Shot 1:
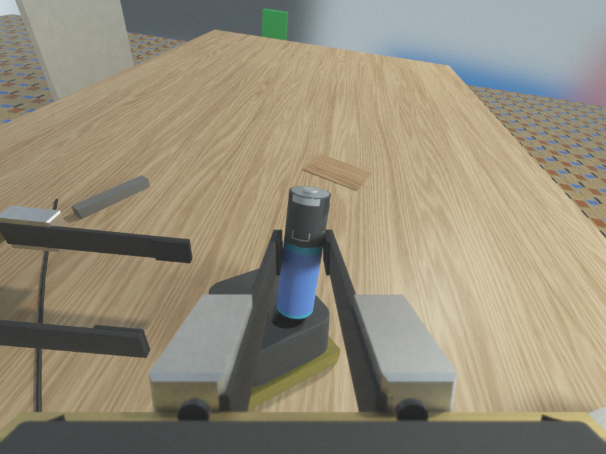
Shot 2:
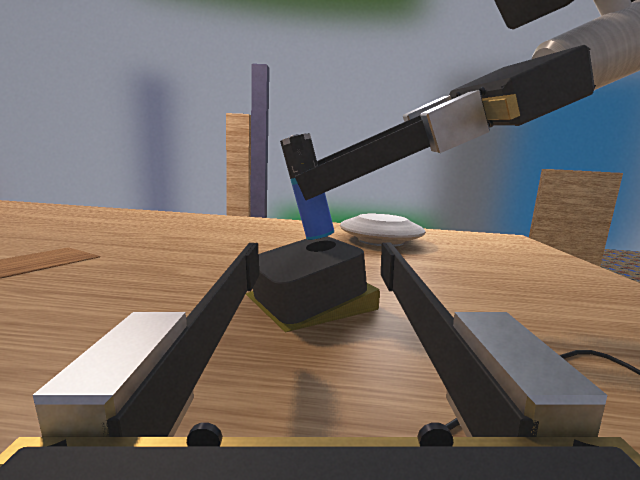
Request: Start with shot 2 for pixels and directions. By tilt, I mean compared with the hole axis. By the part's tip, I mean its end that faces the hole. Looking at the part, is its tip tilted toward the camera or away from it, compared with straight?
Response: toward

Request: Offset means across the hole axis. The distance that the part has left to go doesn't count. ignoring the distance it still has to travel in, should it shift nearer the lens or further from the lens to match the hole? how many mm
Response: nearer the lens, 4 mm

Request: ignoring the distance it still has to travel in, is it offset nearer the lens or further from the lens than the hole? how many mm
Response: further from the lens, 4 mm

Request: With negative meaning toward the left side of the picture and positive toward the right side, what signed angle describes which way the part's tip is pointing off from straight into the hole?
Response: +7°

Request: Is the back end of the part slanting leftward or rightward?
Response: It slants leftward.
